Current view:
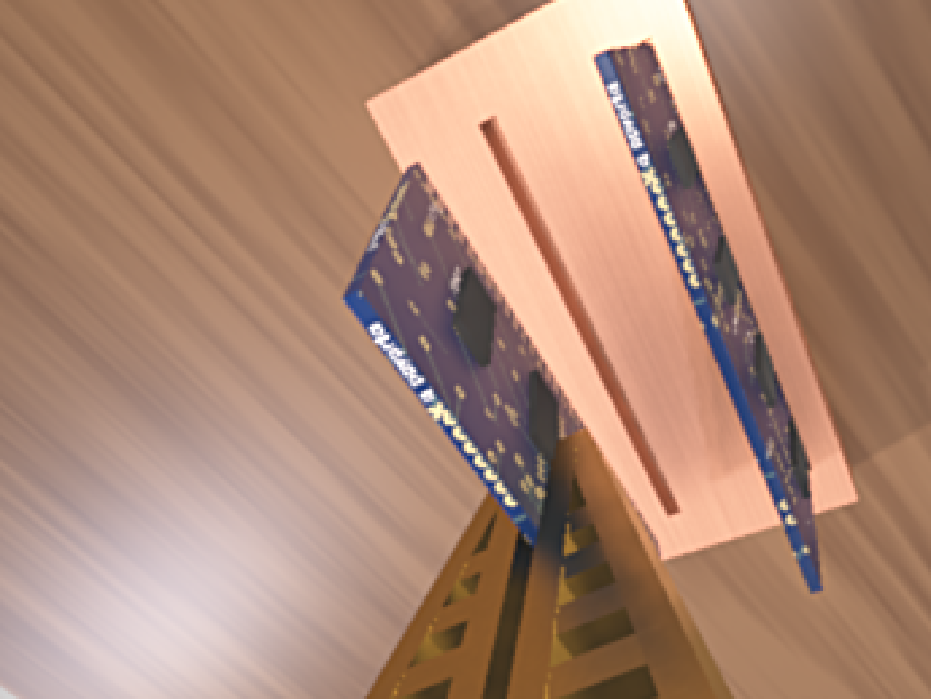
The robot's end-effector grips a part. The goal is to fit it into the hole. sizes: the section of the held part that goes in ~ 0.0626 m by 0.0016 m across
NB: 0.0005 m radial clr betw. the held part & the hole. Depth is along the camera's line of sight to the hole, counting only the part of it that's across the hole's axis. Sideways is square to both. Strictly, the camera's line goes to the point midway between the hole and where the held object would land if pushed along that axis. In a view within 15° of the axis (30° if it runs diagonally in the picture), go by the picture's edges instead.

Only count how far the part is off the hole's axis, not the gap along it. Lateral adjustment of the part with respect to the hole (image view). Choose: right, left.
Right
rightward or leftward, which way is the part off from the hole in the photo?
leftward
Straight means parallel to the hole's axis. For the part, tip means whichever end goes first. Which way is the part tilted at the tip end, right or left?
Left
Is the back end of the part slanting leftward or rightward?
It slants rightward.
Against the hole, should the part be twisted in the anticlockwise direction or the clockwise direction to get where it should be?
clockwise
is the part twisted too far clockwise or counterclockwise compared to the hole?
counterclockwise
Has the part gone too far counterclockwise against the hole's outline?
Yes
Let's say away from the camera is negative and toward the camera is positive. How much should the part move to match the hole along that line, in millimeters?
+3 mm
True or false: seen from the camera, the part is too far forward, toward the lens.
False
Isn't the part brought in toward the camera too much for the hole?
No
